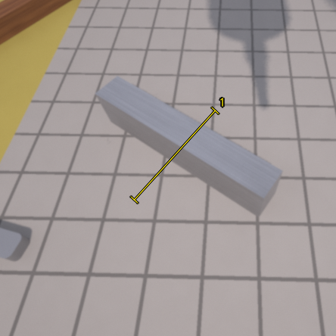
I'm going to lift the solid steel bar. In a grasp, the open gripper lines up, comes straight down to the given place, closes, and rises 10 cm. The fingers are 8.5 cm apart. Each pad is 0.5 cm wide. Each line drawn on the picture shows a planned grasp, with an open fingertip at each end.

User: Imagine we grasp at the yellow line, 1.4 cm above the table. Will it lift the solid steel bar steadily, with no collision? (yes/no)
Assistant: yes
